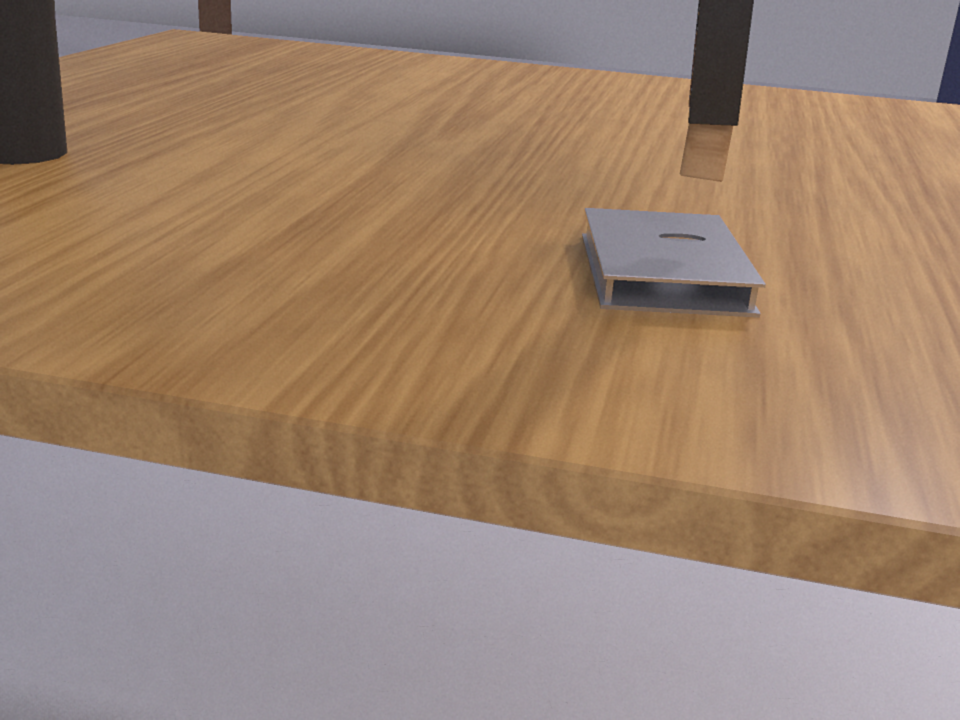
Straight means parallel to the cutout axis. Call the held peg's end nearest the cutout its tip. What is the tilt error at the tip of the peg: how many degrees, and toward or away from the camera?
13° toward the camera
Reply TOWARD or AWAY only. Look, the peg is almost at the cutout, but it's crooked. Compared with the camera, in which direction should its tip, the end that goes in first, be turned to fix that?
AWAY
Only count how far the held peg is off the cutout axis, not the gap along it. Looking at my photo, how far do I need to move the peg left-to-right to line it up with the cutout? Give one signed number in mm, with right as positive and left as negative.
-5.0 mm
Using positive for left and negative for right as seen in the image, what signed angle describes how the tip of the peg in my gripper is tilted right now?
2°
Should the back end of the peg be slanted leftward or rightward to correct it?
It should be slanted leftward.
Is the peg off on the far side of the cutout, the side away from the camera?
No
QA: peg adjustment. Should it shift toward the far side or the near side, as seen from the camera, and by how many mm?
Far side, 5.2 mm
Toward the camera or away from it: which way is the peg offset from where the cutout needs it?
Toward
